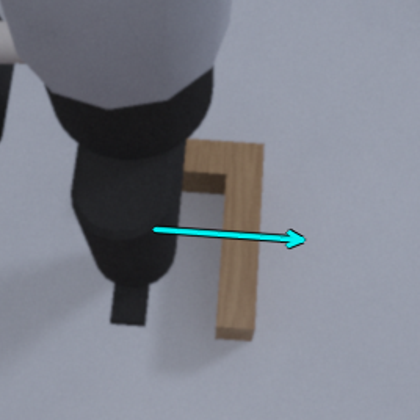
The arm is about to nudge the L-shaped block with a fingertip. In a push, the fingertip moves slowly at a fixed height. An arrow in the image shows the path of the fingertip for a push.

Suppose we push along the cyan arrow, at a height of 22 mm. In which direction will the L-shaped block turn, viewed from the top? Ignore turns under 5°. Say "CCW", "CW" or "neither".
CCW
